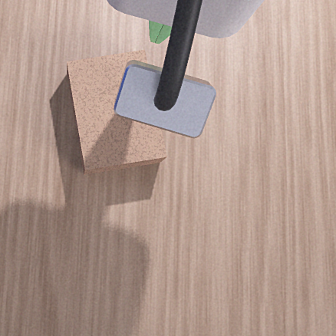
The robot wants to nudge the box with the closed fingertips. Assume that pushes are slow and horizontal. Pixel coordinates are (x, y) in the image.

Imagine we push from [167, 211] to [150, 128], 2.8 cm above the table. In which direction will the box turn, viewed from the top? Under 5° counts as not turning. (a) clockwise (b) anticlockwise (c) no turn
b
